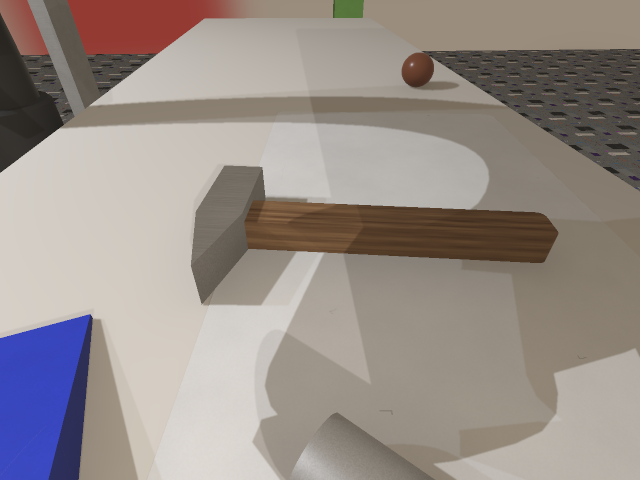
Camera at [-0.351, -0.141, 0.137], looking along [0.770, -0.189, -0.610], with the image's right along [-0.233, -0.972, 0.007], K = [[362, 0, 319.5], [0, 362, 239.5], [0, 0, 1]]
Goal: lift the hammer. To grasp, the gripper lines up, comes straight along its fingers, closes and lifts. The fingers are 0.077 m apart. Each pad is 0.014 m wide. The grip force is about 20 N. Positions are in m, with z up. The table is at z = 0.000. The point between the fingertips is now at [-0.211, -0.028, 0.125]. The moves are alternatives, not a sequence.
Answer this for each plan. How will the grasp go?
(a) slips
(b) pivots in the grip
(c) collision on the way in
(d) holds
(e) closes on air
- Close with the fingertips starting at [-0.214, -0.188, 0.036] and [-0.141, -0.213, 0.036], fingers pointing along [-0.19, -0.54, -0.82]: e
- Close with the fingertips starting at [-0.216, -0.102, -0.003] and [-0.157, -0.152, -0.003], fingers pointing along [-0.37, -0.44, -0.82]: c
